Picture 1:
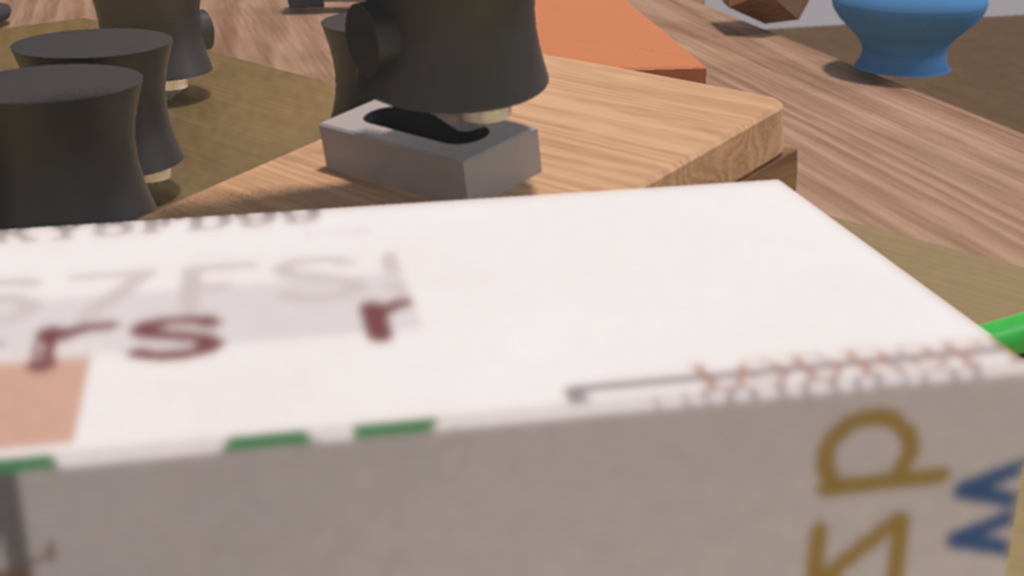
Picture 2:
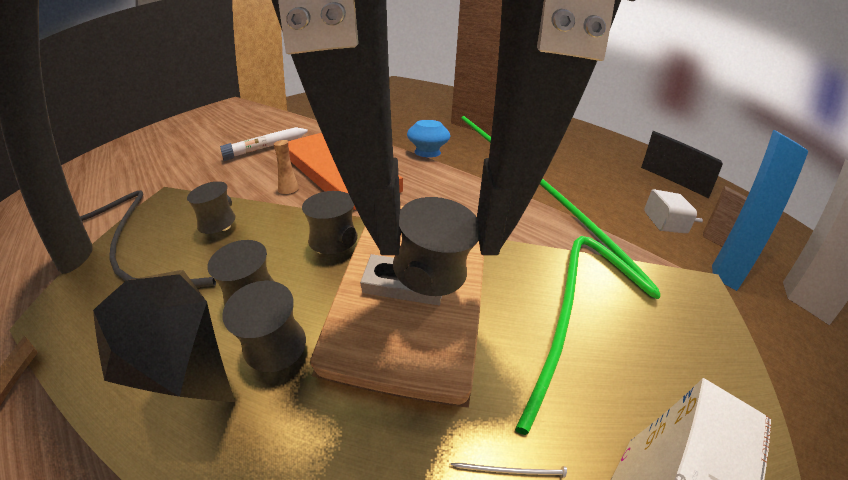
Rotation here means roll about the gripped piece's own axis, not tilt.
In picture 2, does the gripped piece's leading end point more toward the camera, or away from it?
Away

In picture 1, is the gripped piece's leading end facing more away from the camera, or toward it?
Away

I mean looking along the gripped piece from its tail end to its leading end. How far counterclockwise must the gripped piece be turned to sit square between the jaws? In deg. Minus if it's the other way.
23
